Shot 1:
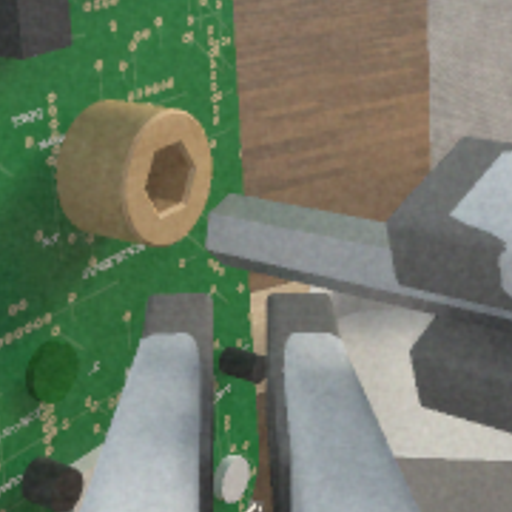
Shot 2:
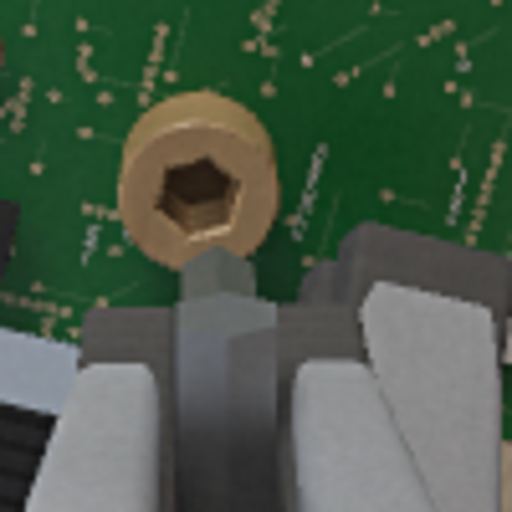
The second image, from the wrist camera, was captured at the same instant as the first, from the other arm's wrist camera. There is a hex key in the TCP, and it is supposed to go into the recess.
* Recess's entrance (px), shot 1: x=170, y=179
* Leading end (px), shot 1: x=223, y=228
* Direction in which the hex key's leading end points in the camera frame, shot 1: [-0.80, -0.11, 0.60]
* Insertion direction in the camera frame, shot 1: [-0.80, -0.11, 0.60]
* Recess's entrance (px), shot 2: x=198, y=199
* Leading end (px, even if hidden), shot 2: x=217, y=281
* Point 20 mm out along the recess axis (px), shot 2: x=200, y=278
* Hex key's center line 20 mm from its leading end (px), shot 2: x=221, y=375
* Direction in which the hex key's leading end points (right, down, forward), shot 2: [-0.01, -0.25, 0.97]
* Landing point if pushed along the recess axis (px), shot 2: x=215, y=242
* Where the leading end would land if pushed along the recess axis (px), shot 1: x=150, y=212
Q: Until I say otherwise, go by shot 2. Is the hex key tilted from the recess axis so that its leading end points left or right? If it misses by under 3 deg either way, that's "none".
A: none
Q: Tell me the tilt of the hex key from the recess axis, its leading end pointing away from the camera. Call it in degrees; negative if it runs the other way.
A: 0
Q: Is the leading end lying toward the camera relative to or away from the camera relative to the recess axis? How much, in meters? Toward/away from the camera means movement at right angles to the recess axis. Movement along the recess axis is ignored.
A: Away, 0.0044 m
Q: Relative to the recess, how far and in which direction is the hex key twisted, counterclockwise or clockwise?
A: It's twisted 15° counterclockwise.
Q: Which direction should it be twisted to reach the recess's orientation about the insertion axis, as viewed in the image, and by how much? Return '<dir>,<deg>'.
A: clockwise,15
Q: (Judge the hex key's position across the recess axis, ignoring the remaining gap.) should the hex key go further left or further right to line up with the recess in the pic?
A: further left
